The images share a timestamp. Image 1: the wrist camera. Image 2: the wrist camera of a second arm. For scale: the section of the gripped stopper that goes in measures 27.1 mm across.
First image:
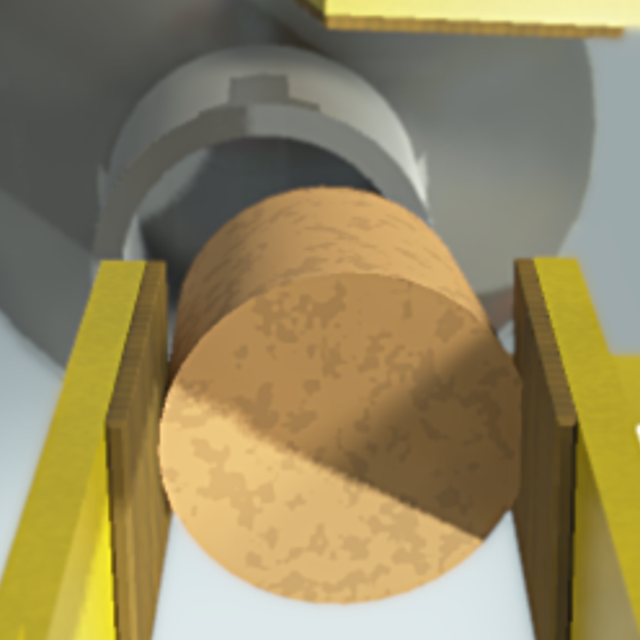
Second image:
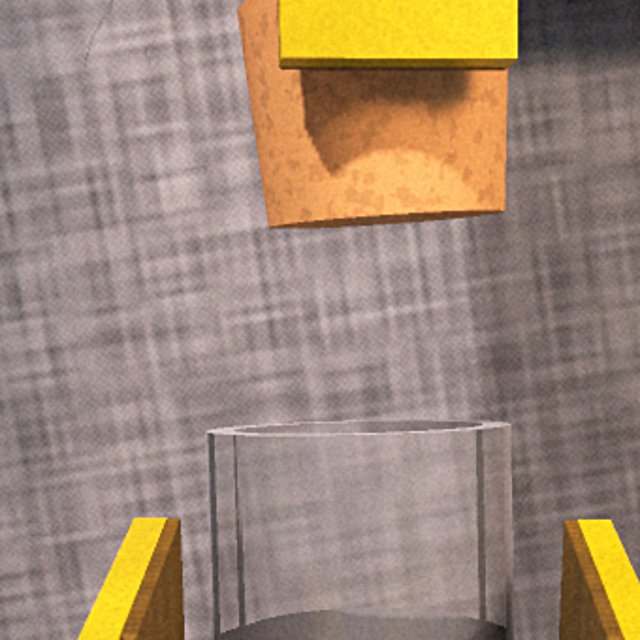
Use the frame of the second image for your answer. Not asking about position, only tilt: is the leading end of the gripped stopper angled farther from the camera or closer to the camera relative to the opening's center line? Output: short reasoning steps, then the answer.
If it were straight, the gripped stopper would be seen about 95° from end-on
It's seen about 92° from end-on
Its tail end leans 95 - 92 = 3° closer to the camera, so its leading end points farther from the camera
So: farther
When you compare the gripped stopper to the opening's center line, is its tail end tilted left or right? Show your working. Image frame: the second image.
Leading end at (386, 219)
10 mm back along its center line: (380, 125)
If it were straight, that would be at (384, 125)
The difference has a component of 3.9 px left
At about 9.35 px/mm, that's 3.9 / 9.35 = 0.4 mm
Its tail end leans asin(0.4 / 10) = 2° that way, so its leading end points right
So: left
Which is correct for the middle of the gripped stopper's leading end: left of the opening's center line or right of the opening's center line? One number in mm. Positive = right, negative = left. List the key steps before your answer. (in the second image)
Leading end at (386, 219), opening at (357, 427)
Gap along the axis ≈ 22.4 mm
Pushed straight in, it lands at (391, 428)
Its miss has a component of 33.1 px right
Scale that way ≈ 9.08 px/mm
Offset = 33.1 / 9.08 = 3.6 mm
So: +3.6
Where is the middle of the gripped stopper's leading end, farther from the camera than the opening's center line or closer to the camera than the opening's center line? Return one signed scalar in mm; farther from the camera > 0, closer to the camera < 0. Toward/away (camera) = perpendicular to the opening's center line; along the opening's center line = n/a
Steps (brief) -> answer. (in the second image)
The second image: leading end at (386, 219), opening at (357, 427)
The first image: leading end at (322, 324), opening at (264, 271)
Let g be the gap along the axis, d the offset away from the second image's camera, and s the offset to the right in the second image
s ≈ 3.7 mm
In the second image it looks 22.2 mm out along the axis: 1.0 g + 0.05 d = 22.2
In the first image it looks 4.9 mm across the axis (right is positive): -0.99 d + 0.11 s = 4.9
Solving: g = 22.4 mm, d = -4.5 mm
So: -4.5
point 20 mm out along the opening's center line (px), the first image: (266, 348)
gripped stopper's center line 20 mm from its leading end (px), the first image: (342, 428)
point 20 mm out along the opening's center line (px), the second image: (353, 246)
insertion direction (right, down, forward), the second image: [0.03, 1.00, 0.07]
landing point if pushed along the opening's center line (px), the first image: (314, 239)
